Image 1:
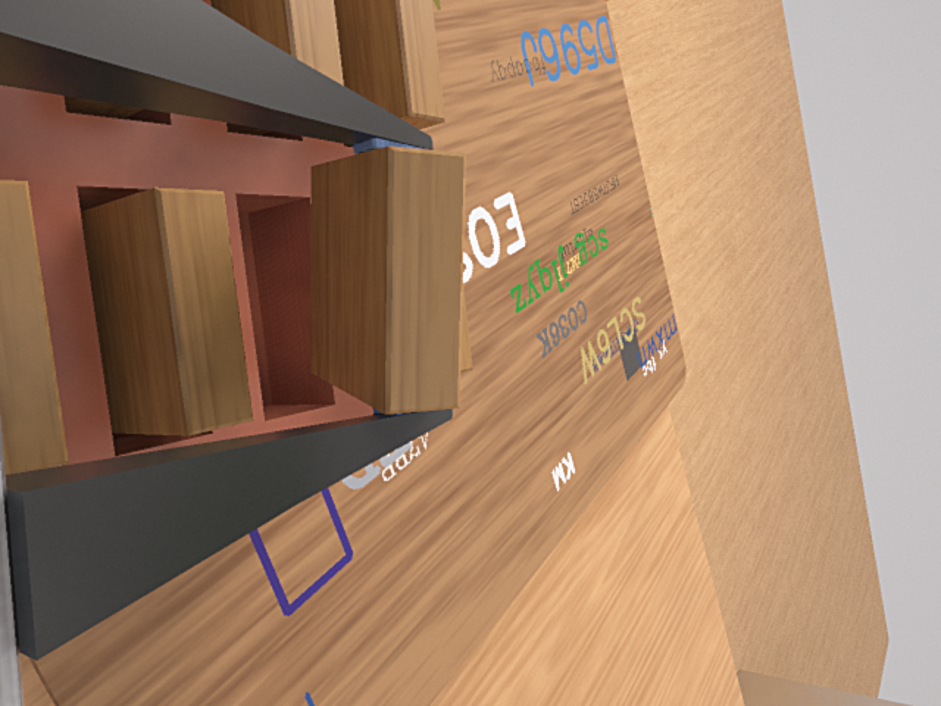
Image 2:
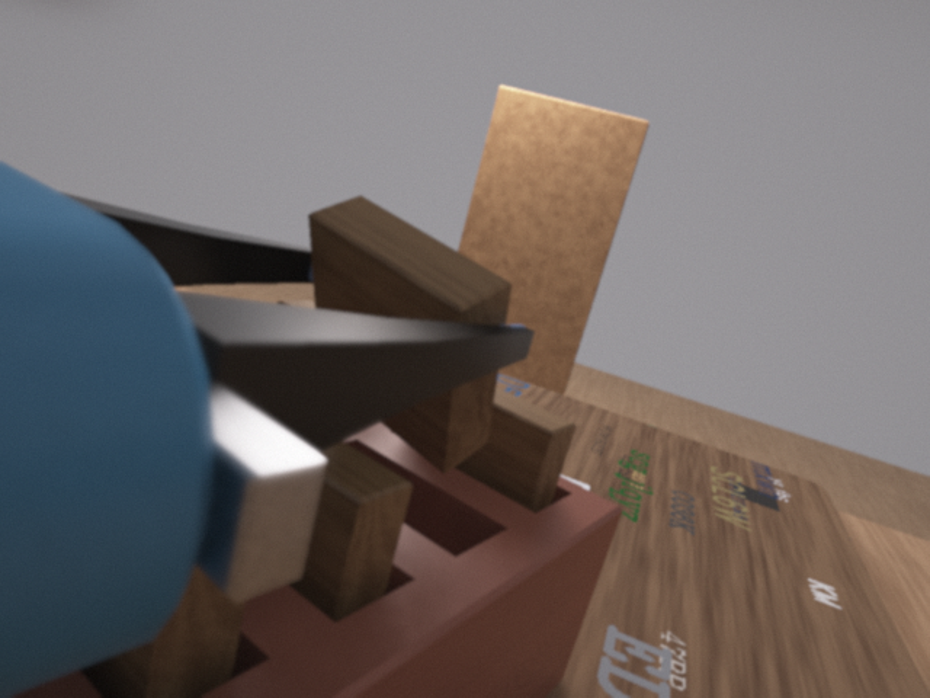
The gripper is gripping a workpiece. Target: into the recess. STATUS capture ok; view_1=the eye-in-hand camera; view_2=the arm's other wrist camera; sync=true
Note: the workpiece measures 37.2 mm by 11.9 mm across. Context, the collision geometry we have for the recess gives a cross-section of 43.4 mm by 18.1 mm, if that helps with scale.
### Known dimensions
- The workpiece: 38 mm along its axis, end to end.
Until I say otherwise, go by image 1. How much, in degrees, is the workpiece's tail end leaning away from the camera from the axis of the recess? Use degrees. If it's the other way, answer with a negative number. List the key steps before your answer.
If it were straight, the workpiece would be seen about 43° from end-on
It's seen about 18° from end-on
Its tail end leans 43 - 18 = 25° toward the camera, so its leading end points away from the camera
=> -25
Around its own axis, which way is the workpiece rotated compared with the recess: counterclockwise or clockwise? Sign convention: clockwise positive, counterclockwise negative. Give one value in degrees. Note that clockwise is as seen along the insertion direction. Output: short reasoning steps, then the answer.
Across its leading end, its midline runs from x=341, y=367 to x=341, y=172
Matched to the recess, that would run from x=346, y=366 to x=336, y=172
So it's rolled about 3° clockwise
=> 3
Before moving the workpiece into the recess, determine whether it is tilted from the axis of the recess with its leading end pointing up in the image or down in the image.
Up
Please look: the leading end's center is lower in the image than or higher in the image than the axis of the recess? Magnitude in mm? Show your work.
Leading end at x=341, y=271, recess at x=288, y=304
Gap along the axis ≈ 16.4 mm
Pushed straight in, it lands at x=285, y=280
Its miss has a component of 24.6 px up in the image
Scale that way ≈ 5.07 px/mm
Offset = 24.6 / 5.07 = 4.9 mm
=> Higher, 4.9 mm
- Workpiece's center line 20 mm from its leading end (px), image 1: x=380, y=277
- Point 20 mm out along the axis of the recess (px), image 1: x=358, y=295
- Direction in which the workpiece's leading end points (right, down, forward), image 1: [-0.47, -0.13, 0.87]
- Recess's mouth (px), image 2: x=399, y=490
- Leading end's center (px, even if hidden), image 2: x=400, y=408
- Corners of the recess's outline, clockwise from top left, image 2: x=296, y=453, x=356, y=439, x=508, y=528, x=455, y=557
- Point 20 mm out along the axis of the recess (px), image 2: x=422, y=401
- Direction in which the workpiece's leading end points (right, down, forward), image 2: [-0.09, 0.76, 0.65]
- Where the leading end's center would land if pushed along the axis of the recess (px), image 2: x=382, y=479
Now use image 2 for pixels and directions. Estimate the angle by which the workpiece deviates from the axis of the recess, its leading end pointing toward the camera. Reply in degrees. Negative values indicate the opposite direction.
-25
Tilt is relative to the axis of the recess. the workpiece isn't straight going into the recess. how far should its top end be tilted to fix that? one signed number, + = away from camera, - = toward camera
+25°
